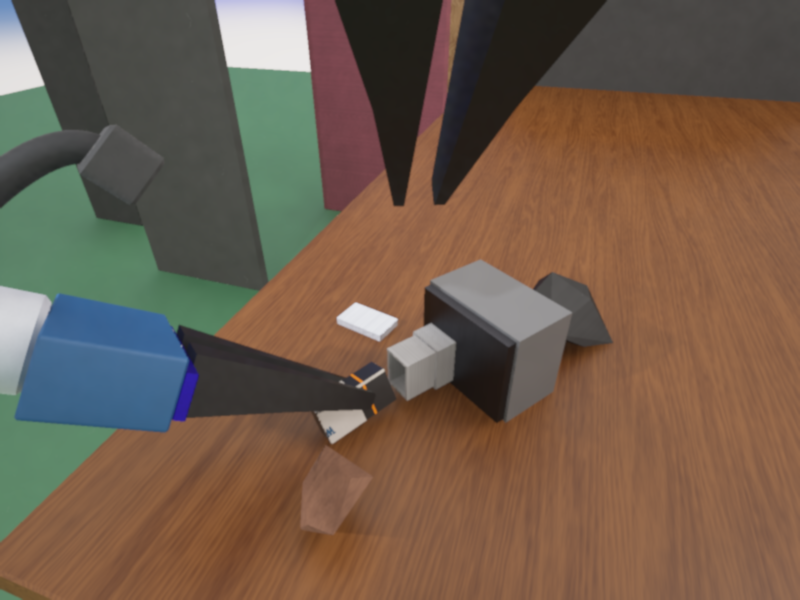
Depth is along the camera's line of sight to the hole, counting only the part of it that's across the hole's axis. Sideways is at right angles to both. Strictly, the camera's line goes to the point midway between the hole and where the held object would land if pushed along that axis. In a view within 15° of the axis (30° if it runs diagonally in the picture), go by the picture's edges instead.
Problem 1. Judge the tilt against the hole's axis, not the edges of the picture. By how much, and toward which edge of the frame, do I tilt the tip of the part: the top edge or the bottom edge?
6° toward the bottom edge
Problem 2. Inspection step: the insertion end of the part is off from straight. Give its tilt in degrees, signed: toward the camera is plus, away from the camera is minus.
7°
